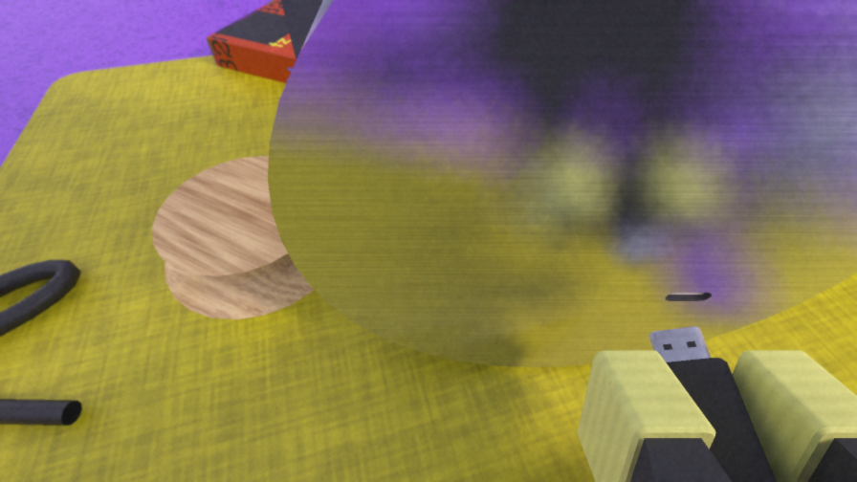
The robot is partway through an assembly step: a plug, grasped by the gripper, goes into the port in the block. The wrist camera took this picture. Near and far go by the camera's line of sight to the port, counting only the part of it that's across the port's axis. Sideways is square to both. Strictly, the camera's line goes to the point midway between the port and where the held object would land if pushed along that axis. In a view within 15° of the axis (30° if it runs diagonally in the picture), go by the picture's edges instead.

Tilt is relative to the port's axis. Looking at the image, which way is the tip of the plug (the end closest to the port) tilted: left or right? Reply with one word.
right
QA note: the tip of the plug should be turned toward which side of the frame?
Left
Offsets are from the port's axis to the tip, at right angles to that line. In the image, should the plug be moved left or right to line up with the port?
Right
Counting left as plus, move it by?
-5 mm
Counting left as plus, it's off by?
5 mm
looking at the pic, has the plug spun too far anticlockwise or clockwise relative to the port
anticlockwise
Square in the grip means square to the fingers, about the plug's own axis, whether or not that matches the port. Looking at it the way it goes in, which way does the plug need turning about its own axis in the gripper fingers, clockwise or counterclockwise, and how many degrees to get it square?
25° clockwise
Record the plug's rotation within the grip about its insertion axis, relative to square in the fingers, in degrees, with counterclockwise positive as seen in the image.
+25°
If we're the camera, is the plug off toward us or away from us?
toward us
